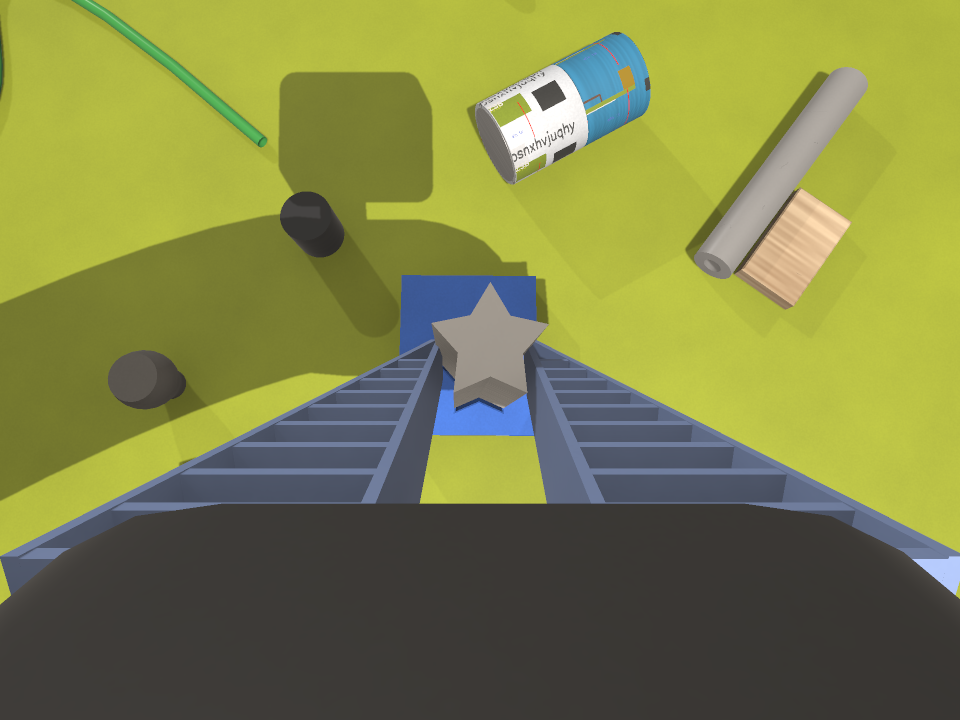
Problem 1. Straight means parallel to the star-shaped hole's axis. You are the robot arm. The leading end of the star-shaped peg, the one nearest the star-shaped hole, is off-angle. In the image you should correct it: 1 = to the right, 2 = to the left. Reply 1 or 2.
1
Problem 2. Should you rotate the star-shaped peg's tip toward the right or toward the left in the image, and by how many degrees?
Toward the right, 3°
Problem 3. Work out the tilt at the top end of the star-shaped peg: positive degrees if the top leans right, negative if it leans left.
+3°
